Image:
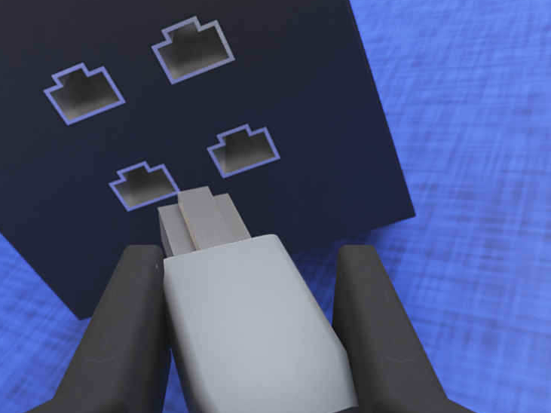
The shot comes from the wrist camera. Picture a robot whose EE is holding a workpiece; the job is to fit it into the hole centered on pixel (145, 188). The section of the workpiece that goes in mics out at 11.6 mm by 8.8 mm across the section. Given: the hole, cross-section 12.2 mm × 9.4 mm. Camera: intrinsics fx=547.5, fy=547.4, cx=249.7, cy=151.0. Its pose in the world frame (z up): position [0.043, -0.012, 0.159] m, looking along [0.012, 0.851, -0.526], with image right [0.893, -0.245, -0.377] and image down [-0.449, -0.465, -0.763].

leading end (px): (194, 215)
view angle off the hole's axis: 39 degrees
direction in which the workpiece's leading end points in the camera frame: [-0.33, -0.49, 0.81]
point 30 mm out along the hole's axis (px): (123, 288)
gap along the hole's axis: 30.3 mm
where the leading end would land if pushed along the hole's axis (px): (202, 121)
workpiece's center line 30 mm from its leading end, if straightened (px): (180, 380)

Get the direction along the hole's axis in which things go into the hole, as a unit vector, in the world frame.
[0.23, 0.97, 0.00]

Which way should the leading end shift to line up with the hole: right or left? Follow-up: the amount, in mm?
left, 10.0 mm

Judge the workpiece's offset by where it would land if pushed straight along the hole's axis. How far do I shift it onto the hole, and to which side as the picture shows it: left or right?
10.0 mm to the left

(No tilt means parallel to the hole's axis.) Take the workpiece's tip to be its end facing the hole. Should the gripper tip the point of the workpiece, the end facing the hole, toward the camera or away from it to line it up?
Toward the camera

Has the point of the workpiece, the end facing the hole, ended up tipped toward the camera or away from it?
Away from it

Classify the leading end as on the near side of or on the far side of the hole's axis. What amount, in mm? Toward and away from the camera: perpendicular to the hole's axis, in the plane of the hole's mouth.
near side, 19.9 mm

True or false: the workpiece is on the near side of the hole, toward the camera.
True

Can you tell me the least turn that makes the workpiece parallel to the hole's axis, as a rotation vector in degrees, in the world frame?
[-4, 1, -17]

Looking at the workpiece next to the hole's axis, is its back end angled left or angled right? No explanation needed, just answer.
right

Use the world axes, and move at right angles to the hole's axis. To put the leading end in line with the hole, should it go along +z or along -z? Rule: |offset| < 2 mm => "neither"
-z

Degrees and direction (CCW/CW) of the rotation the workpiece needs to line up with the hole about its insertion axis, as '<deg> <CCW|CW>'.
22 CCW

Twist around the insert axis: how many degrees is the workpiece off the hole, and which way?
22°, clockwise

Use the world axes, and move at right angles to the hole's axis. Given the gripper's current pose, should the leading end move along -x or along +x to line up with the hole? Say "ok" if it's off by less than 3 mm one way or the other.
-x

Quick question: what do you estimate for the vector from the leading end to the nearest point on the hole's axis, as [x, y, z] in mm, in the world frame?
[-18.9, 4.6, -10.9]
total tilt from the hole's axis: 18 degrees
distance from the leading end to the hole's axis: 22.3 mm
